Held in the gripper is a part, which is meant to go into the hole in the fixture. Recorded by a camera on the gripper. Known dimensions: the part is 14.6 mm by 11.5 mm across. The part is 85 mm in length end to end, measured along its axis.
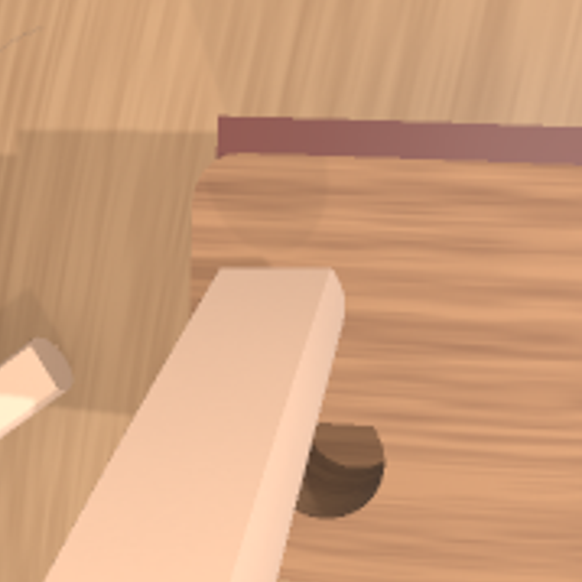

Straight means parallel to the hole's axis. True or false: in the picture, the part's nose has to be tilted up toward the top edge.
False
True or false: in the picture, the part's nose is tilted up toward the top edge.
True
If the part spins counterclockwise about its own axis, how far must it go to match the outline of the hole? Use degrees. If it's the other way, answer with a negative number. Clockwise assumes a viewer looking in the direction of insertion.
-1.9
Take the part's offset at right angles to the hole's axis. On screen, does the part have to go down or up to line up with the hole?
Down
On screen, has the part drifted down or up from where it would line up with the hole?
Up
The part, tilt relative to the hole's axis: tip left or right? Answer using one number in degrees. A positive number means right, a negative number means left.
-4.1
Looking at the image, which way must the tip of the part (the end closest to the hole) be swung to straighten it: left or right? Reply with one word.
right
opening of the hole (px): (321, 458)
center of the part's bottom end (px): (278, 303)
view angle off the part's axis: 26.1°
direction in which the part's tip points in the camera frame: [-0.01, -0.30, 0.95]
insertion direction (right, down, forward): [0.06, -0.02, 1.00]
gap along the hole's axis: 10 mm
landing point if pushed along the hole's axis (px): (300, 292)
